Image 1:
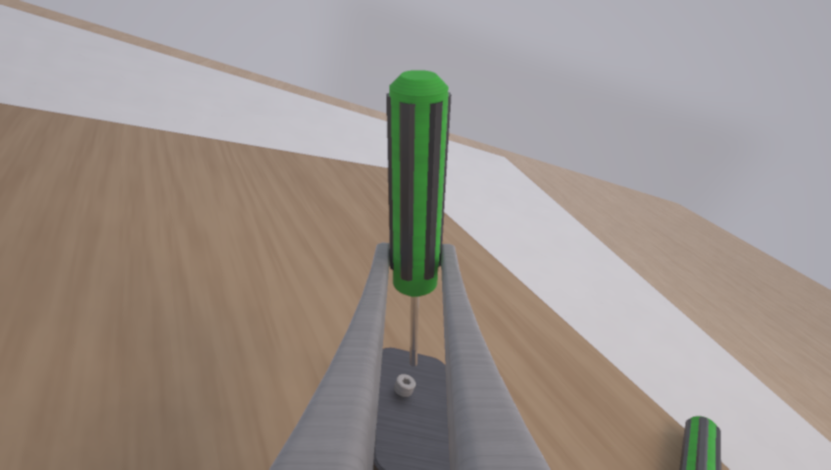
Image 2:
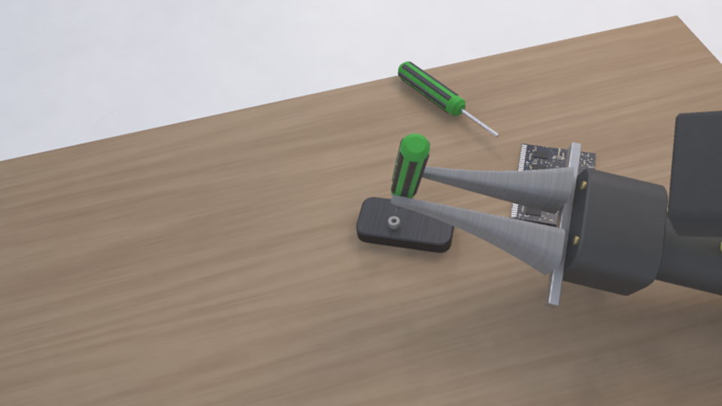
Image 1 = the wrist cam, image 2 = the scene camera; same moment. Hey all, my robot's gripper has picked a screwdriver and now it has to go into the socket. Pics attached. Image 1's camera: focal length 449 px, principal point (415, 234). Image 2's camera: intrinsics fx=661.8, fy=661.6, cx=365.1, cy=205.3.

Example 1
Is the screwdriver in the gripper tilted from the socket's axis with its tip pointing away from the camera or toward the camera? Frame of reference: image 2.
Away
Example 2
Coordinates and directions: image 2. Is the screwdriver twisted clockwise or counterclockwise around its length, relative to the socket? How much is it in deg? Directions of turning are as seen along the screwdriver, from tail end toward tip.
Unclear from this view: probably between 33° clockwise and 8° counterclockwise. A closer look or another angle would help.
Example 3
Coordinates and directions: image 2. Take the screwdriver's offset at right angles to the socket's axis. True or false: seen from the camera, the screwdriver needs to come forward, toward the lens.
False
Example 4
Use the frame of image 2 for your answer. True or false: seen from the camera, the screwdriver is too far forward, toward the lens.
True
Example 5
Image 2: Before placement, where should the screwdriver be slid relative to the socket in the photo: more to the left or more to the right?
It should be slid more to the left.
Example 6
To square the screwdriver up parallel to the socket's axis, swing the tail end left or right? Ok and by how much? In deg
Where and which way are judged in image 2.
Left, 6°
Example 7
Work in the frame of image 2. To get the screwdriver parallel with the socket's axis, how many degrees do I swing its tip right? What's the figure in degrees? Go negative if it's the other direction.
6
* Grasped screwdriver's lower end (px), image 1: (413, 364)
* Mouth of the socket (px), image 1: (406, 380)
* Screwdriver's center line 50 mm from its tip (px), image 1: (415, 266)
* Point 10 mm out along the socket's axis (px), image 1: (414, 362)
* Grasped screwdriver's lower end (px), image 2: (397, 212)
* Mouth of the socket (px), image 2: (393, 220)
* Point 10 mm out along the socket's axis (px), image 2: (393, 211)
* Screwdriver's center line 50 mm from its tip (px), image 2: (404, 186)
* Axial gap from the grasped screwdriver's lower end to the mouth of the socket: 11 mm
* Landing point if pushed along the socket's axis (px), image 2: (397, 221)
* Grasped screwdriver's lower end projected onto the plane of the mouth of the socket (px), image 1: (404, 385)
